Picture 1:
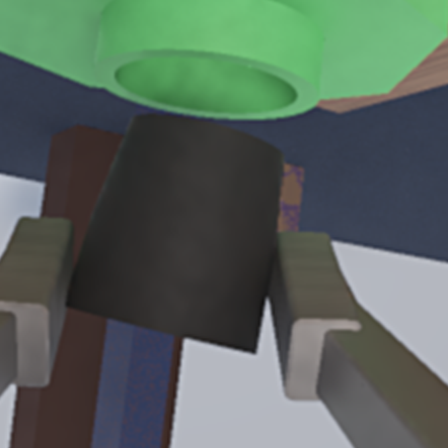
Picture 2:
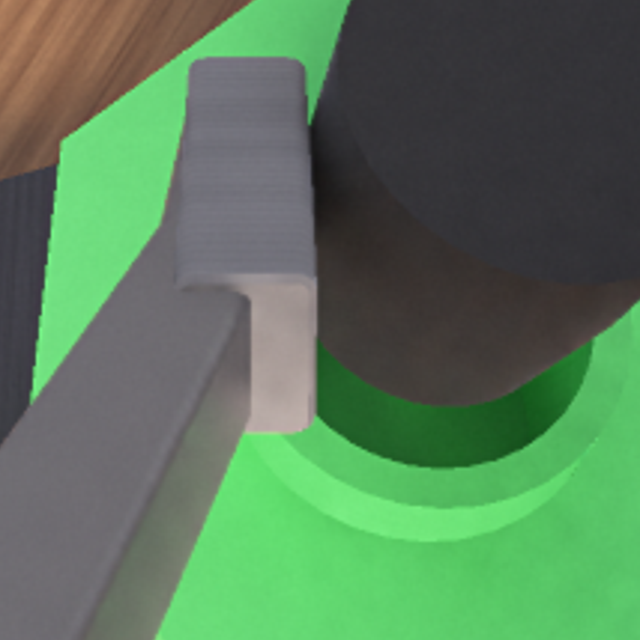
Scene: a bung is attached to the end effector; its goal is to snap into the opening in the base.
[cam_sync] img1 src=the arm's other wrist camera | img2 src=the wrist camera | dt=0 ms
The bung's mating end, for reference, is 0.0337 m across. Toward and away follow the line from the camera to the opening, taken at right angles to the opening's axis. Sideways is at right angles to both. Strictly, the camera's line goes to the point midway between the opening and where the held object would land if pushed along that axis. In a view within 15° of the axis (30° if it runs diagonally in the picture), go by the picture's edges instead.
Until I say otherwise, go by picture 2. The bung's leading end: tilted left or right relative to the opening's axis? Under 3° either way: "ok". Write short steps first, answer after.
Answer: Leading end at x=431, y=267
30 mm back along its center line: x=524, y=119
If it were straight, that would be at x=482, y=124
The difference has a component of 38.0 px right
At about 11.83 px/mm, that's 38.0 / 11.83 = 3.2 mm
Its back end leans asin(3.2 / 30) = 6° that way, so its leading end points left
Answer: Left
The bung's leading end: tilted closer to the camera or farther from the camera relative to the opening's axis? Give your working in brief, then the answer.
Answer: If it were straight, the bung would be seen about 26° from end-on
It's seen about 30° from end-on
Its back end leans 30 - 26 = 4° farther from the camera, so its leading end points closer to the camera
Answer: Closer
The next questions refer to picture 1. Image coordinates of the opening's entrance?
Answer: x=205, y=87
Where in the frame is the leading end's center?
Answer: x=207, y=139
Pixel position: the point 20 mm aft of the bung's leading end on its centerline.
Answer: x=180, y=246
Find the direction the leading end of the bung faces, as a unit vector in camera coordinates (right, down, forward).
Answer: [0.25, -0.96, 0.16]
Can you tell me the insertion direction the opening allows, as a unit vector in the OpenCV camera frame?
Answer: [0.12, -0.97, 0.19]
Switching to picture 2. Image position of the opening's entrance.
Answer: x=430, y=306
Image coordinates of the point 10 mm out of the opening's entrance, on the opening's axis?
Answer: x=445, y=266
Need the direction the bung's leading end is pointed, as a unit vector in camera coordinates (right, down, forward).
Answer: [-0.19, 0.56, 0.81]
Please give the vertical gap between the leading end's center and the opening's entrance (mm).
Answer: 9.7
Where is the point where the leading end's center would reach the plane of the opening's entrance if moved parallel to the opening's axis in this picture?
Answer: x=417, y=306
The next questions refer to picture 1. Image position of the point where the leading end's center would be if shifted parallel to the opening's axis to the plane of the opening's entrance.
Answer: x=213, y=88
